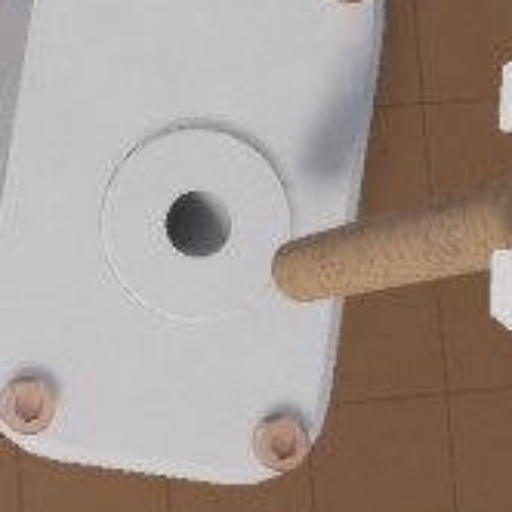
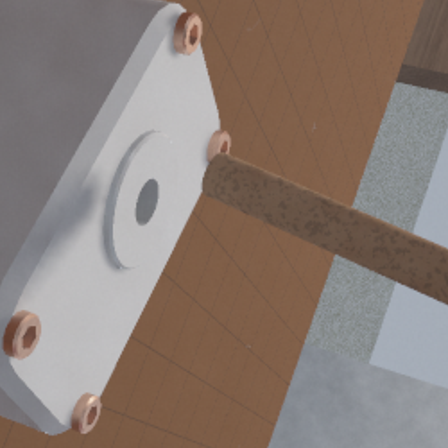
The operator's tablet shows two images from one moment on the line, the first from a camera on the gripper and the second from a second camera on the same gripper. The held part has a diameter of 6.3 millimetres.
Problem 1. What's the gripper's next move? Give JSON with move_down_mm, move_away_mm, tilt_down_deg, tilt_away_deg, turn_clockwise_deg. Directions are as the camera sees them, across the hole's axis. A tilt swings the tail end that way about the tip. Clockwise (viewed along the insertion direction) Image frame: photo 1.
{"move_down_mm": -2.3, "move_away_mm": -8.0, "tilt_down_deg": 10, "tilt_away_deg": 0, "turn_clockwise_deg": 0}
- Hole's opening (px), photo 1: (198,223)
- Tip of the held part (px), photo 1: (301,270)
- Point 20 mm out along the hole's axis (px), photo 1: (255,235)
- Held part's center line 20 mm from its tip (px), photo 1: (384,250)
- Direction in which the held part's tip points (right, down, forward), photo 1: [-0.14, 0.19, 0.97]
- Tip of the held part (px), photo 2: (215,174)
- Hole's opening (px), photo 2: (147,202)
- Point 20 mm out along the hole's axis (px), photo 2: (276,239)
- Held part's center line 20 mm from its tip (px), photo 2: (346,231)
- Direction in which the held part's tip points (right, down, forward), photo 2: [-0.83, -0.41, 0.37]
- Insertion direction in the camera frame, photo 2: [-0.91, -0.28, 0.30]
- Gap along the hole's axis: 11 mm
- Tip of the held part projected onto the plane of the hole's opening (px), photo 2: (142,154)
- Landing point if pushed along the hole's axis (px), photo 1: (267,262)
